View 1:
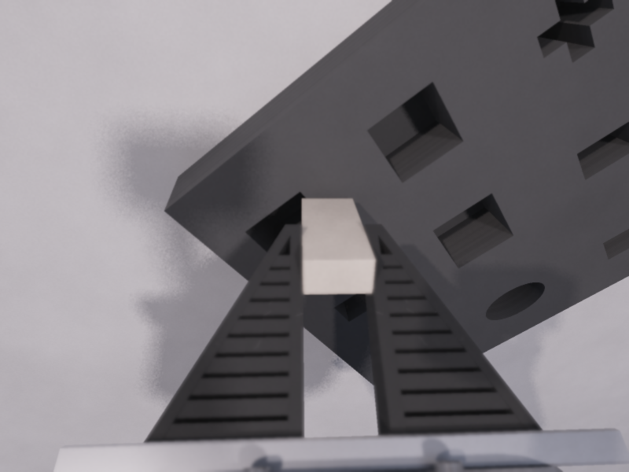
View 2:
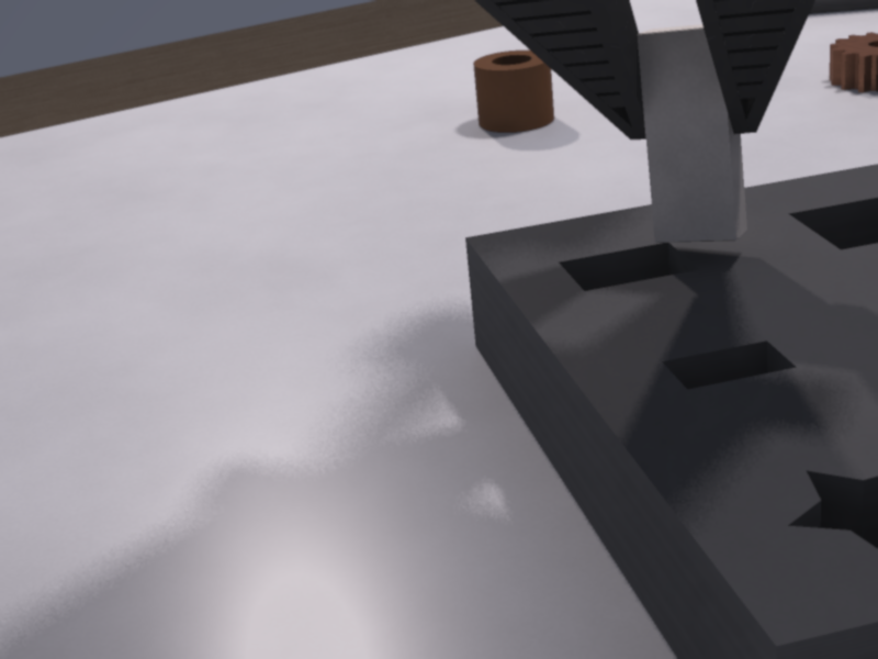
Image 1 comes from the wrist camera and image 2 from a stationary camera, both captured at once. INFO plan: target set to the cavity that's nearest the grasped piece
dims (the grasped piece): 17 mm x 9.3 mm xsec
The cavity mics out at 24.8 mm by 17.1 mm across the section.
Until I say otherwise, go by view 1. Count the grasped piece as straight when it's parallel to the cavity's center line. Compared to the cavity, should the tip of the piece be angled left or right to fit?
Left.
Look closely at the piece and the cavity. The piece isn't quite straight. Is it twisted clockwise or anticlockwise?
clockwise
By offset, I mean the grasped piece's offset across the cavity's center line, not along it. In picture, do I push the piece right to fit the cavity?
No
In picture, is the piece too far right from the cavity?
Yes
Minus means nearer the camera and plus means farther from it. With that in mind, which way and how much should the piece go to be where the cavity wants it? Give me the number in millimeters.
+6 mm
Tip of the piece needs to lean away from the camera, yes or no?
No
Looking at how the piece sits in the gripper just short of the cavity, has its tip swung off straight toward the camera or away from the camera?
Its tip has swung 9° away from the camera.
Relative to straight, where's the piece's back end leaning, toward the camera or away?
It's leaning toward the camera.
